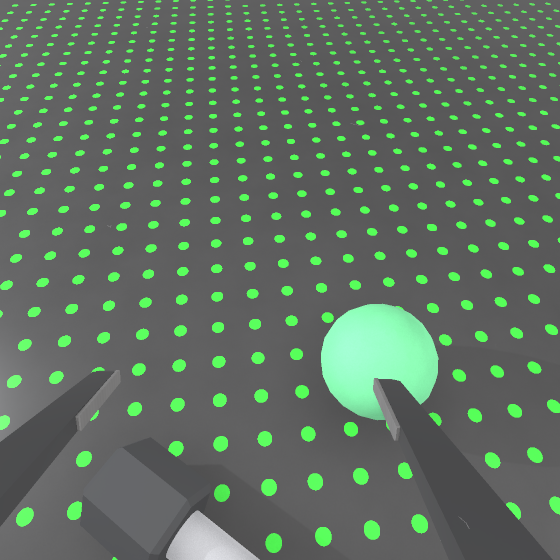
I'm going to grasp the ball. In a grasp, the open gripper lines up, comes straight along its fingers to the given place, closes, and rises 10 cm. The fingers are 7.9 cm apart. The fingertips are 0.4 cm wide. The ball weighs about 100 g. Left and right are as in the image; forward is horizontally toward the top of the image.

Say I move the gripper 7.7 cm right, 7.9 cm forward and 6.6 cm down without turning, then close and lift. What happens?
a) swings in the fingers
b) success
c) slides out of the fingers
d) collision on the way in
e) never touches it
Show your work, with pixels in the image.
Open fingertips: (326, 289) and (466, 293)
Their height above the table: 7.5 cm
Way in: clear.
Between the pads: nothing. They close 1.1 cm to the side of it.
Answer: e
